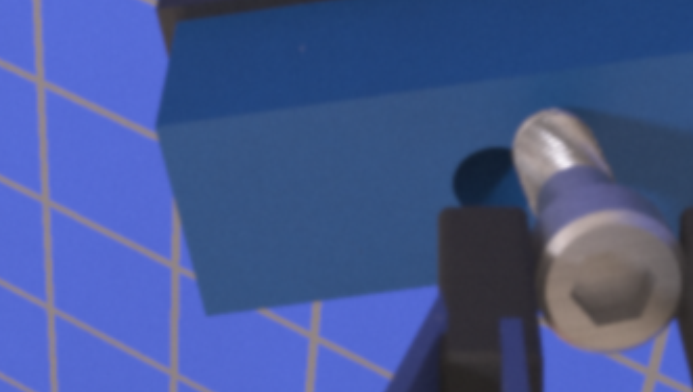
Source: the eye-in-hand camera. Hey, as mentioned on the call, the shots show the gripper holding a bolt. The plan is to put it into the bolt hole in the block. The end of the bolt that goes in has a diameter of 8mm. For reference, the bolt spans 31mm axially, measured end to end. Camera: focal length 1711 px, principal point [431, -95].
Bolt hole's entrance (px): [495, 182]
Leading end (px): [552, 146]
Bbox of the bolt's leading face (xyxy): [513, 109, 591, 184]
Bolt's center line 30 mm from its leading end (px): [611, 282]
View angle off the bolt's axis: 23°
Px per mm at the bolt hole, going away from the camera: 8.2
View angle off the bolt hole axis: 37°
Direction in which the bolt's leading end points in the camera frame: [-0.09, -0.22, 0.97]
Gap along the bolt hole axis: 3.0 mm
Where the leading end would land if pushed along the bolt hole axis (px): [550, 129]
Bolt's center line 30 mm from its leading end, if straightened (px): [585, 362]
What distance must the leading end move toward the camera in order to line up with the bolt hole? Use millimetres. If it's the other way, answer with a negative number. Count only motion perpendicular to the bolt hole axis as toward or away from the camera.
-5.7
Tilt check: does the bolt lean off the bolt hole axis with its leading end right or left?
Left
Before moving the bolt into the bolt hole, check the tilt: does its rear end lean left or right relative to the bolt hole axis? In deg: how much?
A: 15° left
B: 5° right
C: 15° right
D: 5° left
B
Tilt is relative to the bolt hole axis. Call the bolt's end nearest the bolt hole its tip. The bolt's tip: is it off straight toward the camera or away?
Away, by 14°.
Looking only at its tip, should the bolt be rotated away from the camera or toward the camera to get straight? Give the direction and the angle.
Toward the camera, 14°
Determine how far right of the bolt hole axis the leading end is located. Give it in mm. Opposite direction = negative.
6.0
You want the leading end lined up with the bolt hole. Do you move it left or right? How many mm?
Left, 6.0 mm
